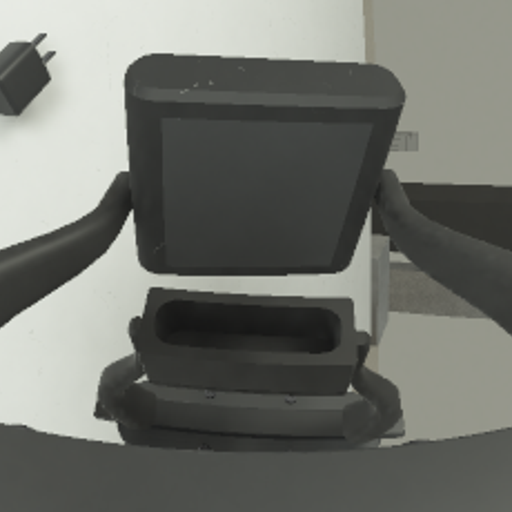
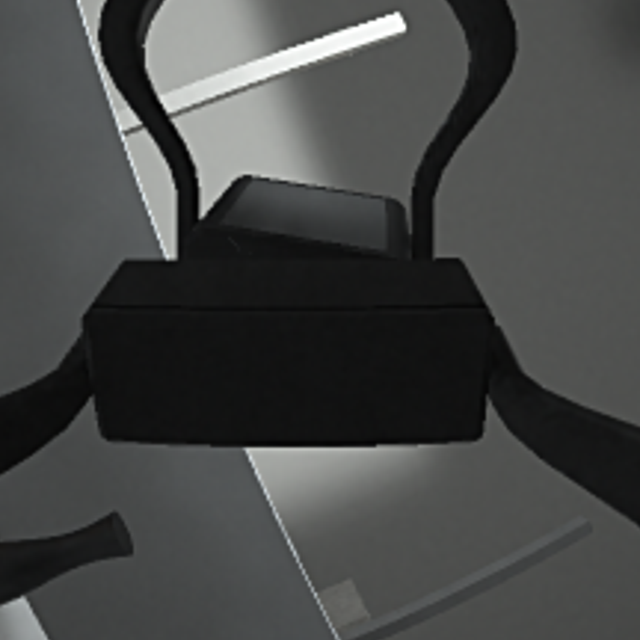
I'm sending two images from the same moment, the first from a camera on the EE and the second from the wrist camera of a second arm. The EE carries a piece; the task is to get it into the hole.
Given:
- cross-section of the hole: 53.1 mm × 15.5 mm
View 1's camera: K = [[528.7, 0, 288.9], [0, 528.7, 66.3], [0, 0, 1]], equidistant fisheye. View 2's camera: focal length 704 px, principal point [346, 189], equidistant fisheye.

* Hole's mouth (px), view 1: [247, 327]
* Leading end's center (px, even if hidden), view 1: [245, 255]
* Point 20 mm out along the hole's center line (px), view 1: [246, 288]
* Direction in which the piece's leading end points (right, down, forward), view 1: [-0.13, 0.84, 0.52]
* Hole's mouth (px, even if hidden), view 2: [291, 320]
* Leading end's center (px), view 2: [295, 275]
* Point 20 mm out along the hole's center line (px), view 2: [295, 278]
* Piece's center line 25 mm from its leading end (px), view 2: [307, 239]
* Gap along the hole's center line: 29.6 mm
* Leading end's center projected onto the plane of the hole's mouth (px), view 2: [290, 337]
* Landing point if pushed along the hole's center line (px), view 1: [247, 317]
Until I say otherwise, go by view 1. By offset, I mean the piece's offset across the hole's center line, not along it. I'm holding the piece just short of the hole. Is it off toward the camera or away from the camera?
It's off away from the camera.
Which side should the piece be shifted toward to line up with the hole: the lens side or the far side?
the lens side
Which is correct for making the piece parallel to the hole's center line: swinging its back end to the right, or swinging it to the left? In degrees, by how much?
5° left
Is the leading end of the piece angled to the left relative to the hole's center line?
Yes
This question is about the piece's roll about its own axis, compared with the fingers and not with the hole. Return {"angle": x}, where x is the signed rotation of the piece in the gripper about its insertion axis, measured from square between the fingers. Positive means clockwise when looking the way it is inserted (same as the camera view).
{"angle": -6}
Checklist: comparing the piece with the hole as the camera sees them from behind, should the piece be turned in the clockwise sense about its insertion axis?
Yes
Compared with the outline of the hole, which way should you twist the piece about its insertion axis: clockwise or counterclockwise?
Twist it clockwise.
